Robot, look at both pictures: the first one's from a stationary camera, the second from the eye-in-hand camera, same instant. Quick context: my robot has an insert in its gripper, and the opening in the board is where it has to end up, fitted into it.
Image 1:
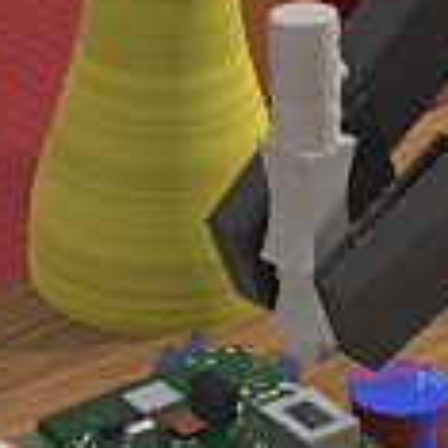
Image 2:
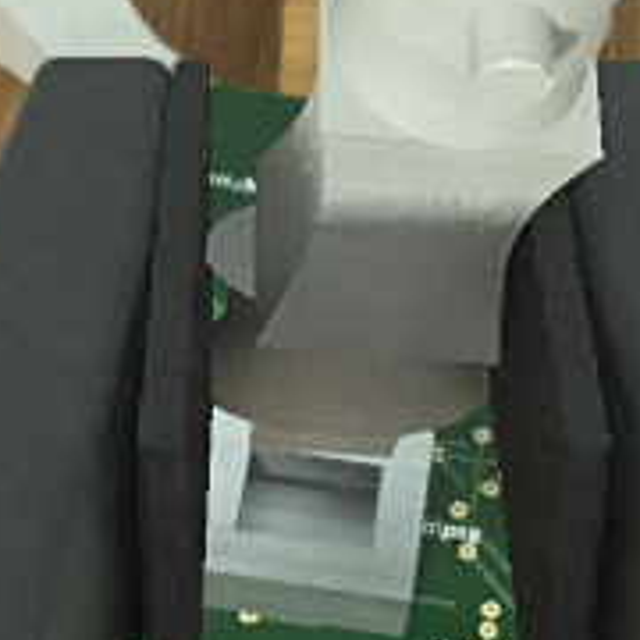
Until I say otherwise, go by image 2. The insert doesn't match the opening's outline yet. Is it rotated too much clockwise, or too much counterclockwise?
It's rotated too much counterclockwise.
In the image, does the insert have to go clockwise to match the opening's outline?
Yes.
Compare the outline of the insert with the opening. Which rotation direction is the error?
Counterclockwise
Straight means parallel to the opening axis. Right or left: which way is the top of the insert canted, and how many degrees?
Right, 6.4 degrees
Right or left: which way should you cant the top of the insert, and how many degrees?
Left, 6.4 degrees
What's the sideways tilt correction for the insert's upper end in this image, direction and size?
Left, 6.4°
